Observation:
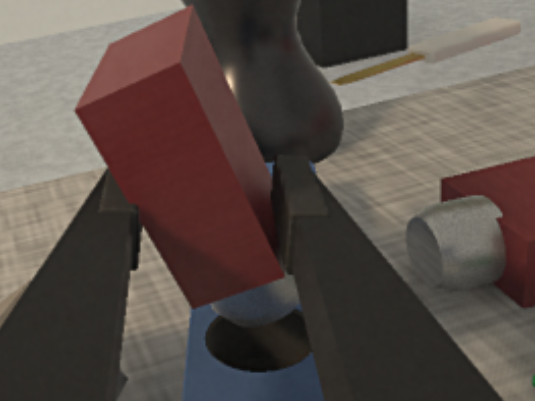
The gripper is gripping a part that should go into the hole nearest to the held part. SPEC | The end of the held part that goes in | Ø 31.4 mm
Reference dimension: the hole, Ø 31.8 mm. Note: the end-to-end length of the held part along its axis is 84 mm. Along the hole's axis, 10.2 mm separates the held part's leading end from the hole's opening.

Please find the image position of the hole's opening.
(260, 334)

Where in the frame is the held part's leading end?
(266, 297)

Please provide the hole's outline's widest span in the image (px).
107

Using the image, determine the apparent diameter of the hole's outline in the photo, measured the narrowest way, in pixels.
65

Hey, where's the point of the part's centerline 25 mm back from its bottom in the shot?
(232, 231)

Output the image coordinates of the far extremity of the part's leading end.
(264, 274)

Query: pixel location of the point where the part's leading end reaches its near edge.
(269, 323)

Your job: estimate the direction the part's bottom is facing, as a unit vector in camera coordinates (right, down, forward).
[0.45, 0.82, 0.35]

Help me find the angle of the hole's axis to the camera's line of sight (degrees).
53

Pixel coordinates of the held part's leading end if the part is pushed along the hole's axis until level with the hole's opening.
(269, 325)

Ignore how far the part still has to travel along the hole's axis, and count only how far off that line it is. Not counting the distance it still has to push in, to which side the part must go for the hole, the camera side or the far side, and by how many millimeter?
To the camera side, 4 mm.

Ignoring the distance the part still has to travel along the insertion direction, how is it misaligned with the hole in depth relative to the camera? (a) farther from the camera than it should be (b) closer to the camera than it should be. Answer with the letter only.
a

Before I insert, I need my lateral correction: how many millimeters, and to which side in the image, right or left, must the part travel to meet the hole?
3 mm, left

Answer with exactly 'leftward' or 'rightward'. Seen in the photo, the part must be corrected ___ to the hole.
leftward

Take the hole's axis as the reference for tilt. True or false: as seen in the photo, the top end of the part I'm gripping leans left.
True
